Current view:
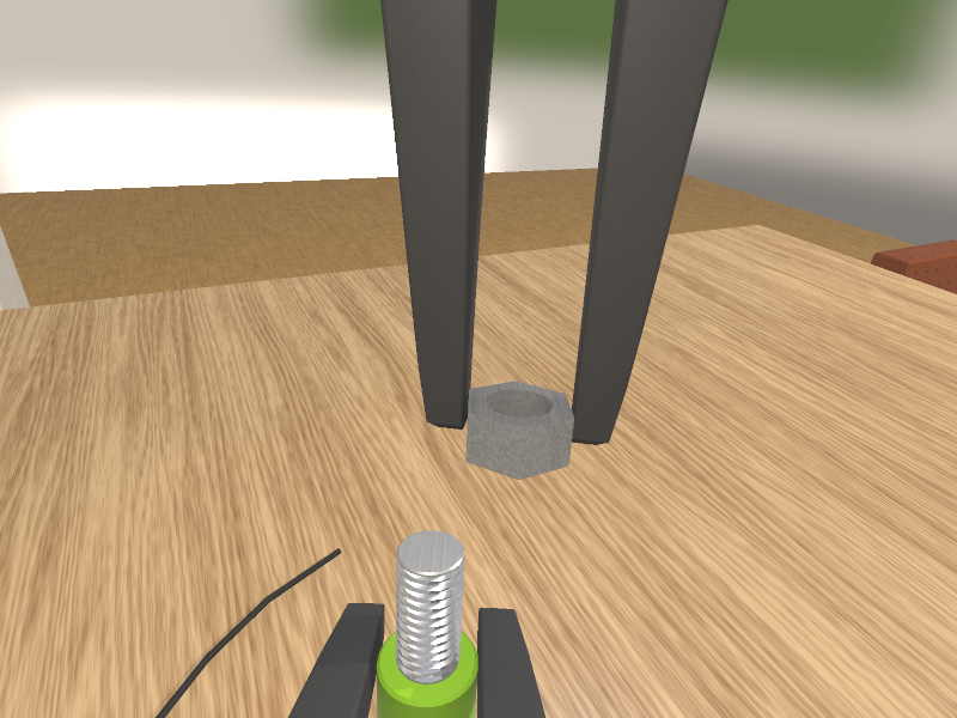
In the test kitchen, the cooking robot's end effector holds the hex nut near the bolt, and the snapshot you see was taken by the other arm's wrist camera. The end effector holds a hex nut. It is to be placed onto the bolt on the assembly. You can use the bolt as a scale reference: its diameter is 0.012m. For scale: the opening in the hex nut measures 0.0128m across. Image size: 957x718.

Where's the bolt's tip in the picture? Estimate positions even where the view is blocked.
x=430, y=550
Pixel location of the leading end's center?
x=515, y=450
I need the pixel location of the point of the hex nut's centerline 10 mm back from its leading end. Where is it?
x=519, y=403
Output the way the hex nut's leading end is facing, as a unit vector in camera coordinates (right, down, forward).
[-0.05, 0.94, 0.33]
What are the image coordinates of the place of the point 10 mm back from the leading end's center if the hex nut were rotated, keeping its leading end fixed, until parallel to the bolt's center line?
x=519, y=403
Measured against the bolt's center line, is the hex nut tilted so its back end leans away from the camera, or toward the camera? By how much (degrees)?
0°
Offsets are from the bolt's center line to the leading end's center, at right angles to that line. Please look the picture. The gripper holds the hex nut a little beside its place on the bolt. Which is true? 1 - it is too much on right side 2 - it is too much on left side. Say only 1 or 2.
1
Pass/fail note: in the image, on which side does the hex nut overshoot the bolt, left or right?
Right
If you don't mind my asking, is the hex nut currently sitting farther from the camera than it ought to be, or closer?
farther
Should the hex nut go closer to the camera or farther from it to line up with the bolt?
Closer
